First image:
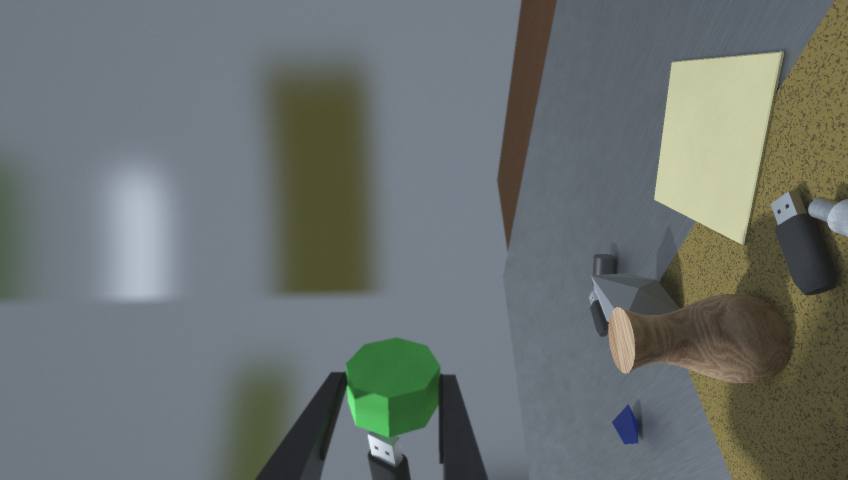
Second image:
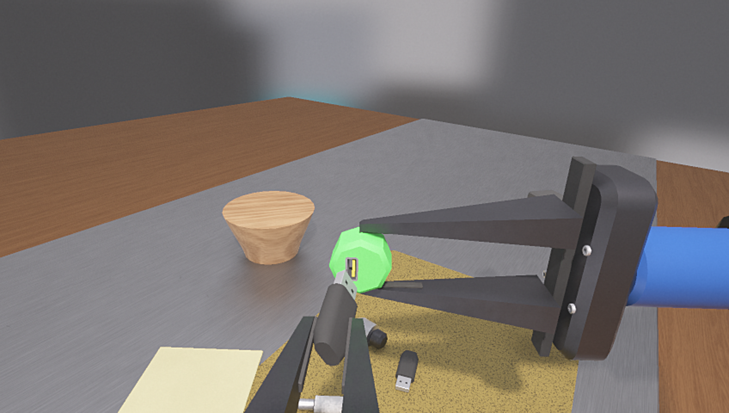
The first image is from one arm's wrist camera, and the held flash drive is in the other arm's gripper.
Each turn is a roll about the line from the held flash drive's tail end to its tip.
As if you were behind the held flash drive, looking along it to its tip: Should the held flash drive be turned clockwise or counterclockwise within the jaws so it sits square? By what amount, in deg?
31° clockwise
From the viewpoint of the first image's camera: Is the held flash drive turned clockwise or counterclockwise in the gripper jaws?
clockwise
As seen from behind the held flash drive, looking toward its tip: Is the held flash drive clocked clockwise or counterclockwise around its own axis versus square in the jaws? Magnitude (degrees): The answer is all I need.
31° counterclockwise
